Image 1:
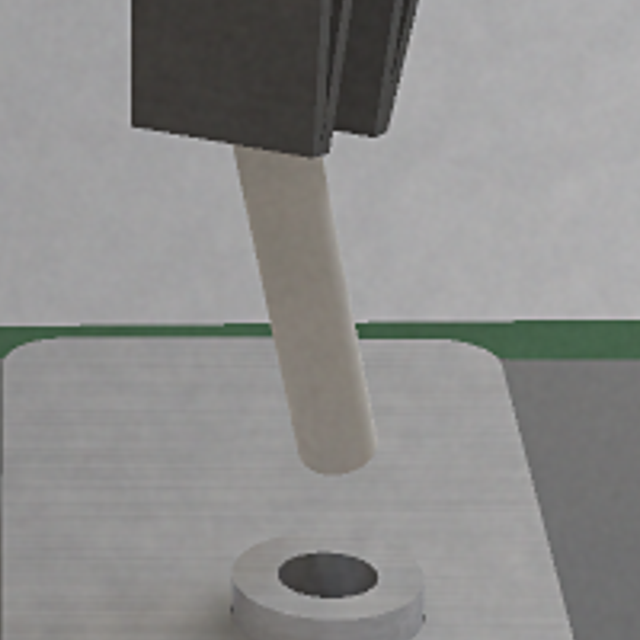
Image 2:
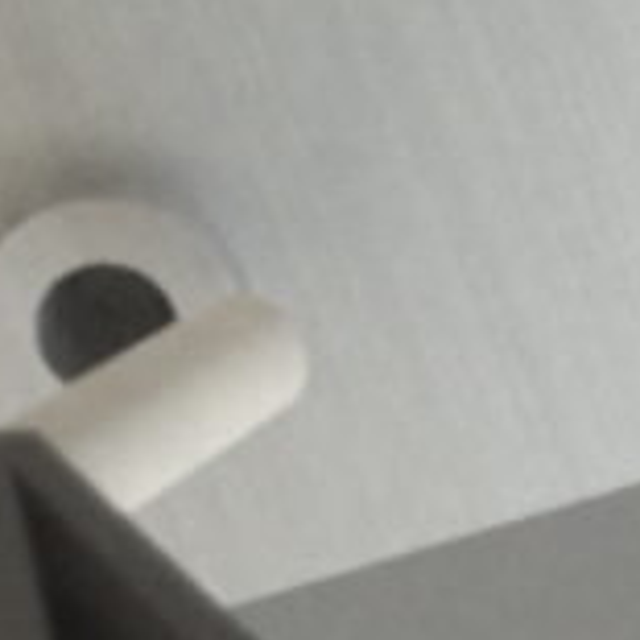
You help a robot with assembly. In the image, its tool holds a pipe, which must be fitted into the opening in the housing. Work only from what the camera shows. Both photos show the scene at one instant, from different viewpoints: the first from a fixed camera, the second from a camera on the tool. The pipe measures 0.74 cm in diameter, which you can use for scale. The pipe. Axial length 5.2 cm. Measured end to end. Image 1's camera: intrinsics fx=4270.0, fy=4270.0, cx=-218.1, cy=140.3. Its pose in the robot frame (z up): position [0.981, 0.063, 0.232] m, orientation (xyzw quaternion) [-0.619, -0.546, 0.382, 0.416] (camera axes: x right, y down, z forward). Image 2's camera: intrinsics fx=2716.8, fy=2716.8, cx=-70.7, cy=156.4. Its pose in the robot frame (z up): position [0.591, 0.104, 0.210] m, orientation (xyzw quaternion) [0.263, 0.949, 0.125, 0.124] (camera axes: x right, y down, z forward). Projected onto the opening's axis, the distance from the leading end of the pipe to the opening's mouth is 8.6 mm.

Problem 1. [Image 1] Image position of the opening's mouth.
(327, 575)
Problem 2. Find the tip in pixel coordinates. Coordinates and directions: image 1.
(337, 445)
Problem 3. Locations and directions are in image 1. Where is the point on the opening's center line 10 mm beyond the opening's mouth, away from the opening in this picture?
(330, 476)
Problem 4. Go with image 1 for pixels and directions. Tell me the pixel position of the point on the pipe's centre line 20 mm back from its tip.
(306, 293)
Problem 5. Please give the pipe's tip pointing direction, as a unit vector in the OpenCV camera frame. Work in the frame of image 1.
[0.22, 0.73, 0.64]
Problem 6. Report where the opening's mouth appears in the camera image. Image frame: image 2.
(107, 331)
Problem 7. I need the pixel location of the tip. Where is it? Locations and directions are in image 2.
(248, 354)
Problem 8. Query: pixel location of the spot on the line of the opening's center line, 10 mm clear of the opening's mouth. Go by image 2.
(88, 393)
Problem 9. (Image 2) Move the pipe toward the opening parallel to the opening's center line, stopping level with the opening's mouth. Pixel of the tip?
(256, 302)
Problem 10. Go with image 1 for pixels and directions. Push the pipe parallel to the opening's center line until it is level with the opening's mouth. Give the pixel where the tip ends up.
(335, 529)
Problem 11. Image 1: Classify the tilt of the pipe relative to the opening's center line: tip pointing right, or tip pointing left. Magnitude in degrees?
9° right
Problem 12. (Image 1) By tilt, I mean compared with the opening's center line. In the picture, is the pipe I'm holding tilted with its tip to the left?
No
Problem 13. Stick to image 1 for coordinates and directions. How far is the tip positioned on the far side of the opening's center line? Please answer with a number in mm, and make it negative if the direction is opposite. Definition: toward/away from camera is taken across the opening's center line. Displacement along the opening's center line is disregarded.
9.6
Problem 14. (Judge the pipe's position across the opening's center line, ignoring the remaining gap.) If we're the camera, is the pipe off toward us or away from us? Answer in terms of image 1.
away from us
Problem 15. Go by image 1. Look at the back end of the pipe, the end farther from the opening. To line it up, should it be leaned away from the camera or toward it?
Away
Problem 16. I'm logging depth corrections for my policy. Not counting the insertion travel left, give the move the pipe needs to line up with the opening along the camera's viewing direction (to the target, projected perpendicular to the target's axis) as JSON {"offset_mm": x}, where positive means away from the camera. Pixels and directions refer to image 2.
{"offset_mm": 4.1}
